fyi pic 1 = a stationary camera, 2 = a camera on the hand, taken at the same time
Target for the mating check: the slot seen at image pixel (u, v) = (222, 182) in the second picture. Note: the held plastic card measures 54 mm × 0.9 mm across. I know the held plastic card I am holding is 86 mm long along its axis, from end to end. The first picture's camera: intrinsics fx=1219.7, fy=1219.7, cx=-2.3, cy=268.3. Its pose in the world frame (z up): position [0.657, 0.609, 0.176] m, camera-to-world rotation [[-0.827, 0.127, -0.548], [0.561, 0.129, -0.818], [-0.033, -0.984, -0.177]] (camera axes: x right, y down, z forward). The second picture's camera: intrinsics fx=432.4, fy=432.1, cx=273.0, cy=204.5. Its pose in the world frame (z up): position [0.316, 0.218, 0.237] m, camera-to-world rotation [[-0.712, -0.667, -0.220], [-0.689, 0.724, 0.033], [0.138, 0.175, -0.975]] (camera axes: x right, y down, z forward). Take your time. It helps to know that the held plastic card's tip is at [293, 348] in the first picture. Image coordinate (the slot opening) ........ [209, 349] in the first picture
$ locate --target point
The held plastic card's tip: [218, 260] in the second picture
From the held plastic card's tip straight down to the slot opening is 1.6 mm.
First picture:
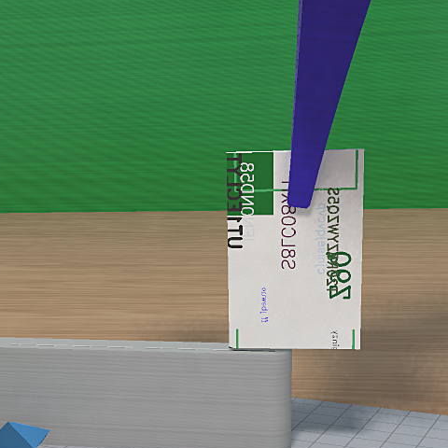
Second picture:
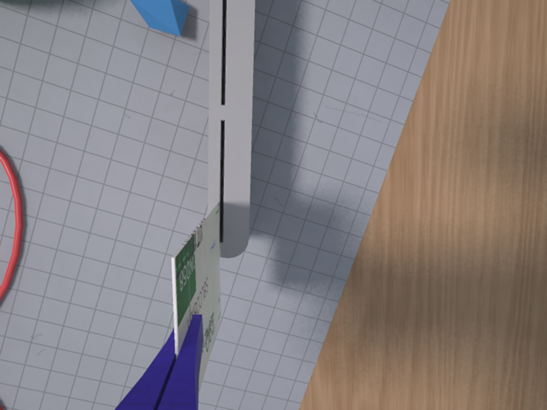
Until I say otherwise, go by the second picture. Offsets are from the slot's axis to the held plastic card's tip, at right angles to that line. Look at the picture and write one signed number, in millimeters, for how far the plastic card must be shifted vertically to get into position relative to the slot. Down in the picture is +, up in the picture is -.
-35.5 mm

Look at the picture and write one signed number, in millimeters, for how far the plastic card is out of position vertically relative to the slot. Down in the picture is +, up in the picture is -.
+35.5 mm

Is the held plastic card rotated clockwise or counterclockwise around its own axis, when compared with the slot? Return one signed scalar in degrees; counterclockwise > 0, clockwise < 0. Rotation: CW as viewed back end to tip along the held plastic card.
2

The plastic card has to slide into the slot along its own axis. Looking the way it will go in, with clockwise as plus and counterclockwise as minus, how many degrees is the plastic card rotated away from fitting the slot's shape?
-2°

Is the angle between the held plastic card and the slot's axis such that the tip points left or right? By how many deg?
Right, 8 degrees
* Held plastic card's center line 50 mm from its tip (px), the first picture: [294, 235]
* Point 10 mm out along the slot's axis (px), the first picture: [209, 326]
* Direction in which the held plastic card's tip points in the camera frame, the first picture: [0.07, 0.95, 0.31]
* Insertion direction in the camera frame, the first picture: [0.03, 0.98, 0.18]
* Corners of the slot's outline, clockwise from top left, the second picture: [221, 121], [224, 122], [223, 241], [219, 241]
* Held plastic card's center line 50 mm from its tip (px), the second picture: [200, 304]
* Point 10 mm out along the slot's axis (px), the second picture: [222, 185]
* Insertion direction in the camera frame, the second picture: [-0.14, -0.18, 0.97]
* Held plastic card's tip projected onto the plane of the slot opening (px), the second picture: [218, 259]
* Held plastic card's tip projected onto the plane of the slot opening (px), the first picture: [293, 352]

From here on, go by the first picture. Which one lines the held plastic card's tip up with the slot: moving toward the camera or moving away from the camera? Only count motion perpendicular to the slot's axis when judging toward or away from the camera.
Away

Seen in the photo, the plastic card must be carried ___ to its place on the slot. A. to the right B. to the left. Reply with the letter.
B

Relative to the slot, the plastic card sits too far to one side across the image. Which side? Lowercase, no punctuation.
right
